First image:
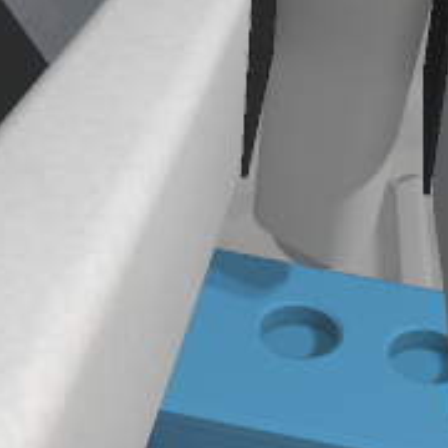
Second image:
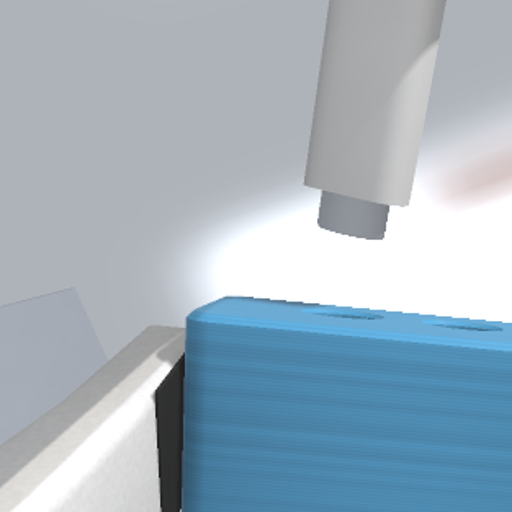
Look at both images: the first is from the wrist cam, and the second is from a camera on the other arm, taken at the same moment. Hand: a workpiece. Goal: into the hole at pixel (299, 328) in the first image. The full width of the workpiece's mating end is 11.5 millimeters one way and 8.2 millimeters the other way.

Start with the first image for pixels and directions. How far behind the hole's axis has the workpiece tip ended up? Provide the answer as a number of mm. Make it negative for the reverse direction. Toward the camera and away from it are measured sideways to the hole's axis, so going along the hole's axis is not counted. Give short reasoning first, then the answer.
The first image: tip at [309, 241], hole at [299, 328]
The second image: tip at [350, 233], hole at [342, 313]
Let g be the gap along the axis, d the offset away from the first image's camera, and s the offset to the right in the first image
s ≈ 1.2 mm
In the first image it looks 12.1 mm out along the axis: 0.52 g + 0.85 d - 0.01 s = 12.1
In the second image it looks 13.1 mm out along the axis: 0.99 g + 0.12 d + 0.02 s = 13.1
Solving: g = 12.4 mm, d = 6.7 mm
So: 6.7
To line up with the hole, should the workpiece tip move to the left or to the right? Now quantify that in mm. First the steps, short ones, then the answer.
Tip at [309, 241], hole at [299, 328]
Gap along the axis ≈ 12.4 mm
Pushed straight in, it lands at [308, 290]
Its miss has a component of 8.3 px to the right
Scale that way ≈ 6.8 px/mm
Offset = 8.3 / 6.8 = 1.2 mm
So: left, 1.2 mm
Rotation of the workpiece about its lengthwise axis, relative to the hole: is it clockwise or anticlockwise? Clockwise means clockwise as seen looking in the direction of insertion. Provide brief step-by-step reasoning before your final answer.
Across its tip, its midline runs from [277, 223] to [341, 259]
Matched to the hole, that would run from [272, 232] to [346, 250]
So it's rolled about 17° clockwise
So: clockwise
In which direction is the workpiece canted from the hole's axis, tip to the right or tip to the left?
left
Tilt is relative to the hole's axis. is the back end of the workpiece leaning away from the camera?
no
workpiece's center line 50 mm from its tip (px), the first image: [347, 23]
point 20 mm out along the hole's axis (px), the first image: [300, 249]
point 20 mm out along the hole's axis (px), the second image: [352, 183]
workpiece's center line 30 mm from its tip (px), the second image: [382, 34]
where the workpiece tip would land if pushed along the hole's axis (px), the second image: [345, 308]
